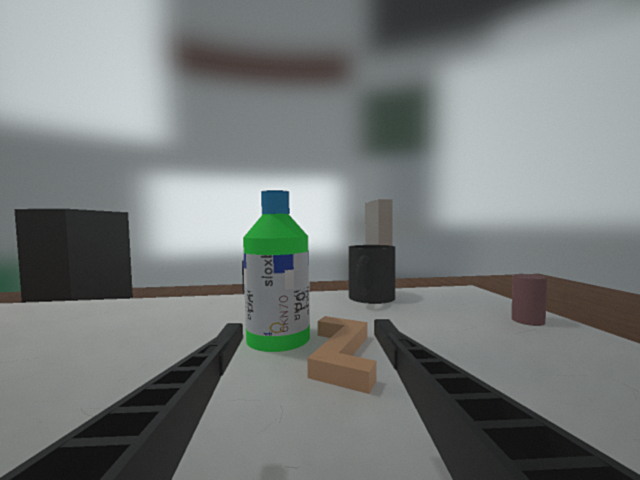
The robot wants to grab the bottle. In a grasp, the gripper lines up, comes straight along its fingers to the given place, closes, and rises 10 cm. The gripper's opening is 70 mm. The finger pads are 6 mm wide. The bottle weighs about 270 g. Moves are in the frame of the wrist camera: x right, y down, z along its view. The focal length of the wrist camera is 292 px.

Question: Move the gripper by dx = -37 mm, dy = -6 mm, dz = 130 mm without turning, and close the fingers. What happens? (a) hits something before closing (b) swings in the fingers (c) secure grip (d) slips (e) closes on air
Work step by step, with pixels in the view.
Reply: Open fingertips: (240, 283) and (311, 282)
Their height above the table: 59 mm
Way in: clear.
The fingers overlap it by 24 mm from their tips.
Width at the pads: 61 mm
Once gripped, the pads press on it about 15° from head-on.
Weight: about 270 g
Center of mass: (277, 279)
The pads can hold that.
Answer: c

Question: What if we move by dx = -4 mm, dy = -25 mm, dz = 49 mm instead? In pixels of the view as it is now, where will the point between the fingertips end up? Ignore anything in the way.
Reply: (306, 272)

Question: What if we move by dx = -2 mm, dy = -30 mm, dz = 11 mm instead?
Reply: (305, 271)

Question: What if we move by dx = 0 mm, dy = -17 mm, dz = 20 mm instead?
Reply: (310, 291)

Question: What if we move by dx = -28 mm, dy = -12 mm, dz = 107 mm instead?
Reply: (282, 279)

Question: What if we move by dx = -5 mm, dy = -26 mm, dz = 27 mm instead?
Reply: (303, 275)

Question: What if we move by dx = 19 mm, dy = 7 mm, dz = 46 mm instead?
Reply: (338, 319)

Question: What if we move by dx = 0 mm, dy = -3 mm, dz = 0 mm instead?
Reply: (309, 324)

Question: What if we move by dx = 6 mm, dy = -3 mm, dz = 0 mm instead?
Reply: (320, 324)
